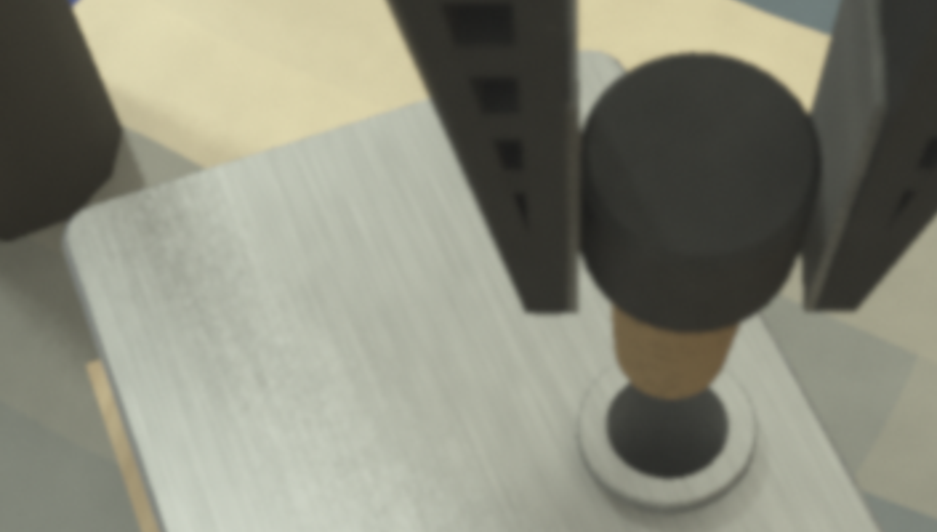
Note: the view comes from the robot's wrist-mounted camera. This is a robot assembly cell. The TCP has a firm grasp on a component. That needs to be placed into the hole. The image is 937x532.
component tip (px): [670, 345]
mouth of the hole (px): [667, 424]
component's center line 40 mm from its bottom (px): [699, 164]
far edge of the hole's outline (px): [672, 372]
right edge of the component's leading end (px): [727, 351]
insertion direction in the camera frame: [-0.01, 0.40, 0.92]
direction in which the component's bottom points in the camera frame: [-0.02, 0.25, 0.97]
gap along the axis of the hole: 20 mm
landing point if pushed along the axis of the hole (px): [663, 429]
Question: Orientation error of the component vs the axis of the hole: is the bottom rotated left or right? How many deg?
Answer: left, 1.5°
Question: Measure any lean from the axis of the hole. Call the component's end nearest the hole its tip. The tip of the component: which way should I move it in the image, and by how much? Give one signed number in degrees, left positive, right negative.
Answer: -1.5°
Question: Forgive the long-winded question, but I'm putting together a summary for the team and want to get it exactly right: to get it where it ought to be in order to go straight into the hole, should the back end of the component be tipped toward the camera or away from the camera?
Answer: Away
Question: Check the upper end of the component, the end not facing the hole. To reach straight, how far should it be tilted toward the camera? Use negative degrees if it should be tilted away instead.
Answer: -9.2°
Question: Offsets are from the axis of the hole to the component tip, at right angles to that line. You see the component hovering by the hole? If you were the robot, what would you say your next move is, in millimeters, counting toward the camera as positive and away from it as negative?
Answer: -1 mm
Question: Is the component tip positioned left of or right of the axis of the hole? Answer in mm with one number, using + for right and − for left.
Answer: -1
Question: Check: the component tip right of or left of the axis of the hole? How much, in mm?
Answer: left, 1 mm
